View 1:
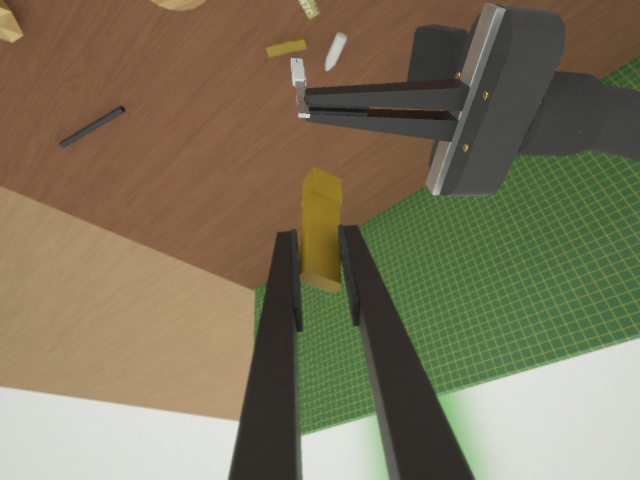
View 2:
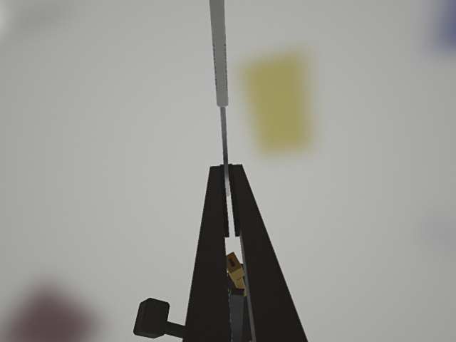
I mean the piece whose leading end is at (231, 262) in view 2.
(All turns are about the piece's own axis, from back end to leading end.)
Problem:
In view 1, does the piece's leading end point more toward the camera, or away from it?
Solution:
Away
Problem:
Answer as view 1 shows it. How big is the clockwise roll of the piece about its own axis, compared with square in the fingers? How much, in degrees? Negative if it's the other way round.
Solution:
+31.7
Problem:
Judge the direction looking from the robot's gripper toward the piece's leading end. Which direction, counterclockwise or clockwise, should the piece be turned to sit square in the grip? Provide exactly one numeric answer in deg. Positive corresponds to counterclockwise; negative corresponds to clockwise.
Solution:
+31.7
